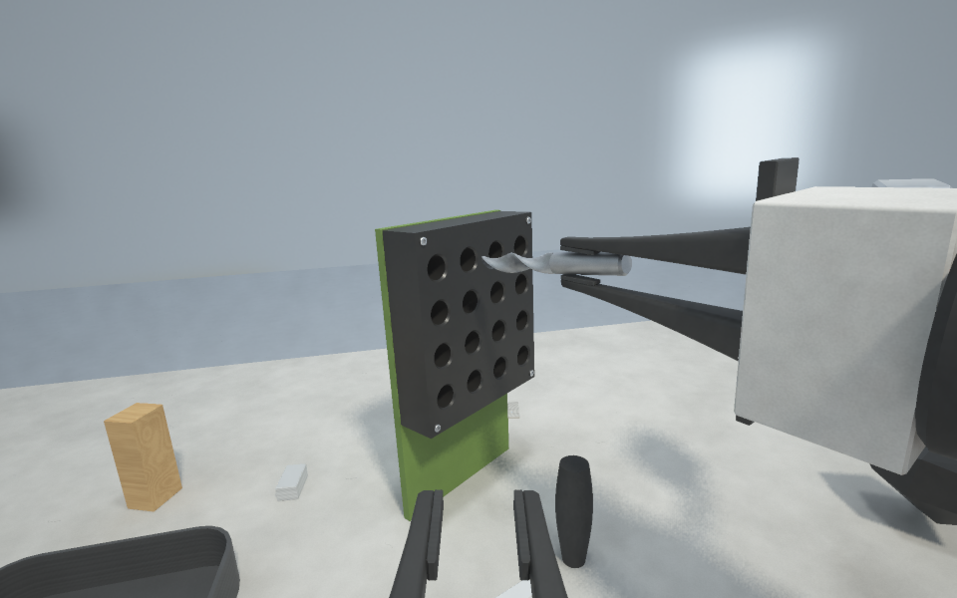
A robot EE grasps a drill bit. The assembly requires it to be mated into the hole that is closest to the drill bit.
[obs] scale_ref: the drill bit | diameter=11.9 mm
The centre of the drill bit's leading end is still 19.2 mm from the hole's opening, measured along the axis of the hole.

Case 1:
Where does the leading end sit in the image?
[487, 262]
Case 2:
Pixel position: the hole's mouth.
[469, 259]
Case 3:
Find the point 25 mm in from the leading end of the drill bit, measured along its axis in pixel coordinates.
[516, 262]
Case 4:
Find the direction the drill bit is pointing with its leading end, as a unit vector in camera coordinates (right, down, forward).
[-0.67, -0.06, 0.74]
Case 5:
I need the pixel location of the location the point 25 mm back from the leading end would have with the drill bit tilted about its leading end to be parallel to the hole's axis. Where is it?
[519, 266]
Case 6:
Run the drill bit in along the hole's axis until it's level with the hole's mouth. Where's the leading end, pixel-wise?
[464, 259]
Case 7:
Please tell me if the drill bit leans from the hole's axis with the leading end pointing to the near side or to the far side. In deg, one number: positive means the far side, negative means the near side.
+8
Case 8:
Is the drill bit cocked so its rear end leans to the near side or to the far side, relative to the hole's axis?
Near side
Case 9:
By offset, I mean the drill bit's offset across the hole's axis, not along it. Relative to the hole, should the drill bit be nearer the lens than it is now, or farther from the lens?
Farther
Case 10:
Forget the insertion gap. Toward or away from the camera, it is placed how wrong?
Too much toward the camera
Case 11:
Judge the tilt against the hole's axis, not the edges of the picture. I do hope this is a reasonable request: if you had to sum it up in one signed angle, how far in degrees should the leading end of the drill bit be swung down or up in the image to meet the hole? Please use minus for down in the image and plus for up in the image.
+4°
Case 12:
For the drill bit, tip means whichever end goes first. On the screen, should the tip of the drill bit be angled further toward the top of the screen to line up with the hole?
Yes
